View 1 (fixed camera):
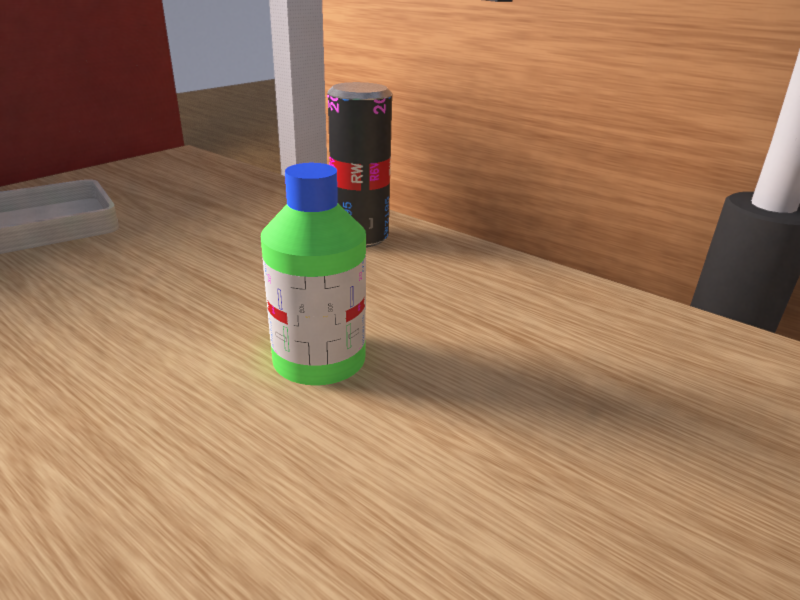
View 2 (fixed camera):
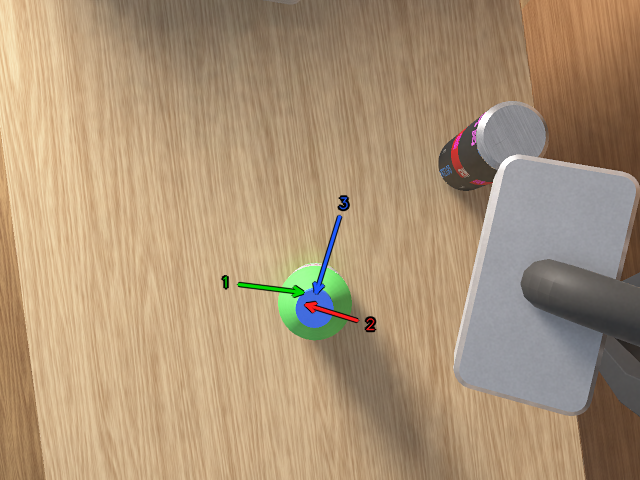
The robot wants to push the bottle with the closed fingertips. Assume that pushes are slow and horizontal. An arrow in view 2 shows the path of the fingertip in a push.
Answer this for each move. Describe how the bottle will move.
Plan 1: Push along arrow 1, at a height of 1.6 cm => It slides along, and stays upright.
